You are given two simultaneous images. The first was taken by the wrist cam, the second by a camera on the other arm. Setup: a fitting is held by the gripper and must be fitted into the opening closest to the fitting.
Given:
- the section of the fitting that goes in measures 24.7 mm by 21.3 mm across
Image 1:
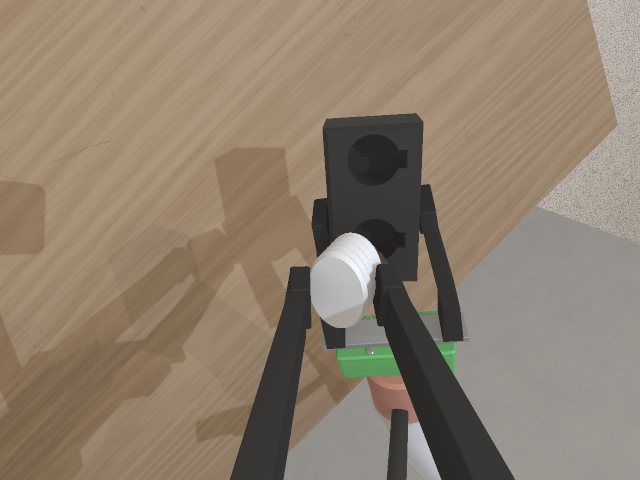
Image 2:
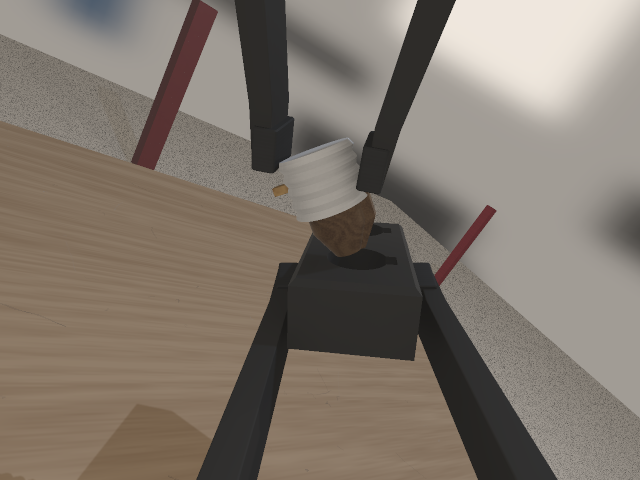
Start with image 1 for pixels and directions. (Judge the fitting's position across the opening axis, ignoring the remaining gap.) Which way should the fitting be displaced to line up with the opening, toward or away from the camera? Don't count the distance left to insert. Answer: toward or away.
toward
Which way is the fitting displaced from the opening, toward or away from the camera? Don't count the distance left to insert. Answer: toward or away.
away
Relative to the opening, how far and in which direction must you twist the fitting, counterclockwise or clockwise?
Twist it 3.6° counterclockwise.
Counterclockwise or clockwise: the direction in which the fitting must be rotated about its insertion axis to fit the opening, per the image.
counterclockwise
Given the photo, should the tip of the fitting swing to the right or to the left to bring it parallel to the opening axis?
Left
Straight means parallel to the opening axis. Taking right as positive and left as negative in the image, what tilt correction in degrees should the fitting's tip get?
-21.4°
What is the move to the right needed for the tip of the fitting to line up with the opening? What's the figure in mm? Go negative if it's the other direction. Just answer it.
3.6
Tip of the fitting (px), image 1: (368, 252)
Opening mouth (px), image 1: (374, 240)
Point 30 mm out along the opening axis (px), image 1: (377, 271)
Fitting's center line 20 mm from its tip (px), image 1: (353, 271)
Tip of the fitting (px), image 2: (348, 250)
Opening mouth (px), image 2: (357, 258)
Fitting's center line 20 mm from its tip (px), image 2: (332, 202)
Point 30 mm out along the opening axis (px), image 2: (362, 182)
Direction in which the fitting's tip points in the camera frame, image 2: [0.33, 0.91, 0.26]
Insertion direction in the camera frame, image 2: [-0.04, 0.95, 0.32]
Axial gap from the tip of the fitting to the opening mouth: 4.2 mm
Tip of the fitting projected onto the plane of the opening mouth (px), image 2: (348, 261)
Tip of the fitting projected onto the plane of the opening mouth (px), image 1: (367, 248)
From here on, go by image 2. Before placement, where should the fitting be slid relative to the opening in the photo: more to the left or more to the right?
It should be slid more to the right.
